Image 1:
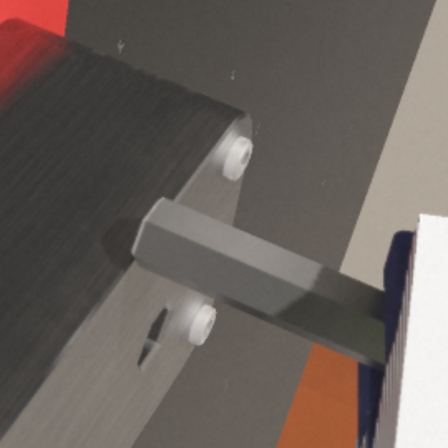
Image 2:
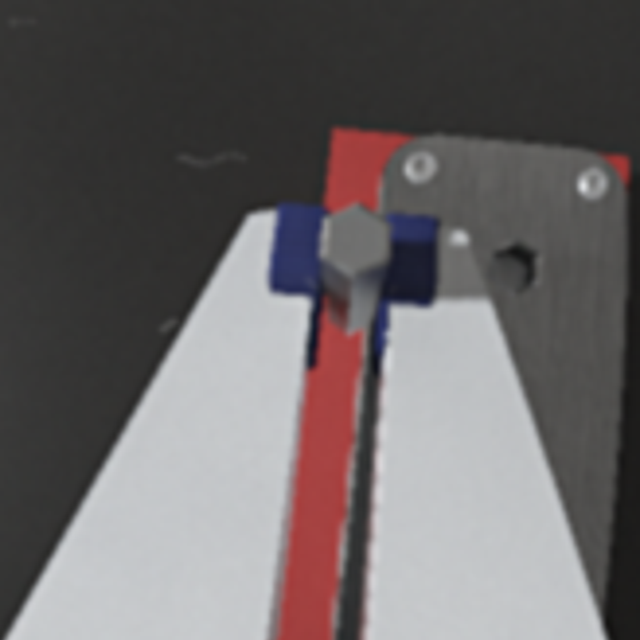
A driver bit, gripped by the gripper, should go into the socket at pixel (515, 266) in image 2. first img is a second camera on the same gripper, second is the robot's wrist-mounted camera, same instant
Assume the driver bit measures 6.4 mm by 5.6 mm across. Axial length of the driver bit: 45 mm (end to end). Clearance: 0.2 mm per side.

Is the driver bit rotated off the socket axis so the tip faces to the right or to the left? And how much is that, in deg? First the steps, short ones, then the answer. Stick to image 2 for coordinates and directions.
Tip at [349, 311]
30 mm back along its center line: [353, 272]
If it were straight, that would be at [353, 272]
The difference has a component of 0.0 px to the left
At about 10.15 px/mm, that's 0.0 / 10.15 = 0.0 mm
Its tail end leans asin(0.0 / 30) = 0° that way
Final answer: 0°

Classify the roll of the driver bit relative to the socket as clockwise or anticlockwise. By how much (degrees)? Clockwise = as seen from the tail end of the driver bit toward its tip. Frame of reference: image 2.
1° anticlockwise

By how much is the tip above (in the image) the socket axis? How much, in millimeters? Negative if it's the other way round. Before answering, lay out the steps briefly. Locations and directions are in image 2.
Tip at [349, 311], socket at [515, 266]
Gap along the axis ≈ 0.1 mm
Pushed straight in, it lands at [349, 311]
Its miss has a component of 42.4 px toward the bottom of the picture
Scale that way ≈ 7.36 px/mm
Offset = 42.4 / 7.36 = 5.8 mm
Final answer: -5.8
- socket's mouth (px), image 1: [156, 335]
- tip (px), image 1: [146, 230]
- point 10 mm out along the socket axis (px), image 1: [249, 376]
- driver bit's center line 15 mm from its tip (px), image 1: [305, 298]
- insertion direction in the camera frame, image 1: [-0.92, -0.36, 0.14]
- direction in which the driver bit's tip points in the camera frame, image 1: [-0.92, -0.36, 0.14]
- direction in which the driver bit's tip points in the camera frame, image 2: [0.01, 0.33, 0.94]
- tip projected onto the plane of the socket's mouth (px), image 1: [145, 229]

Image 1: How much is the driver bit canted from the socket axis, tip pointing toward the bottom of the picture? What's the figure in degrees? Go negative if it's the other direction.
0

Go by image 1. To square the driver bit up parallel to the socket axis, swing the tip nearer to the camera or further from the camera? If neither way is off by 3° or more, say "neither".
neither

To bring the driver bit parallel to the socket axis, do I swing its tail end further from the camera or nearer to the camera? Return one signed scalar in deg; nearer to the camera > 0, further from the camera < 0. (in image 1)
0
